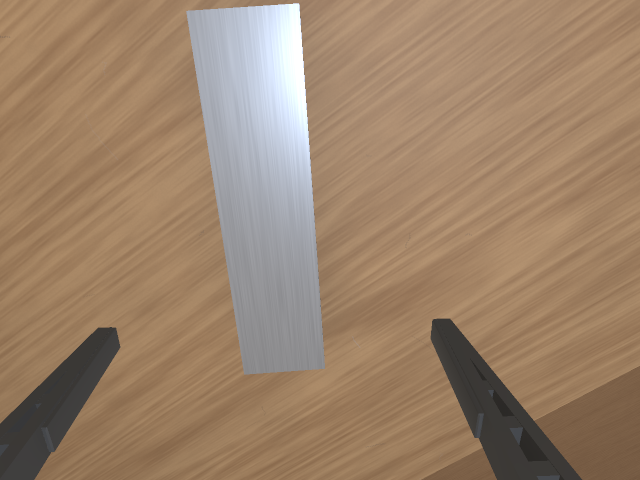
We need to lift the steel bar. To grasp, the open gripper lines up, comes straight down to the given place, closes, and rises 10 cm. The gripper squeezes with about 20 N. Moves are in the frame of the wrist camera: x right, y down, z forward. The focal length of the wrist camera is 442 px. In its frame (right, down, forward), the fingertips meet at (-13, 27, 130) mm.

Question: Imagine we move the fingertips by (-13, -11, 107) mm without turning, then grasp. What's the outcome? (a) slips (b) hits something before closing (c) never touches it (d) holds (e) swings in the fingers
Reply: e

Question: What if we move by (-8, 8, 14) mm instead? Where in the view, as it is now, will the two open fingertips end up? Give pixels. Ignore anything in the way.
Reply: (114, 353) and (397, 345)

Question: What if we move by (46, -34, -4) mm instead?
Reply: (274, 219) and (594, 212)
